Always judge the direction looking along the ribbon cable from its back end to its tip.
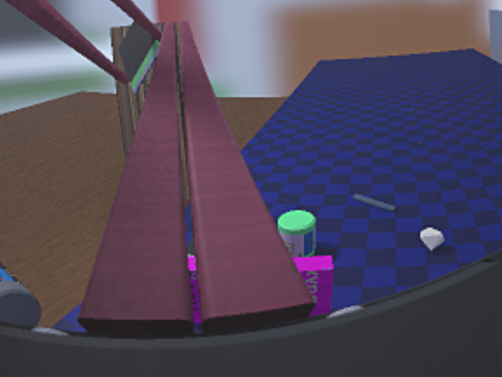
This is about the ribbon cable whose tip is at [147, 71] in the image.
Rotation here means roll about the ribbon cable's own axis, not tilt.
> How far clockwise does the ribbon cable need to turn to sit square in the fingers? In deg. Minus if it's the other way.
-10
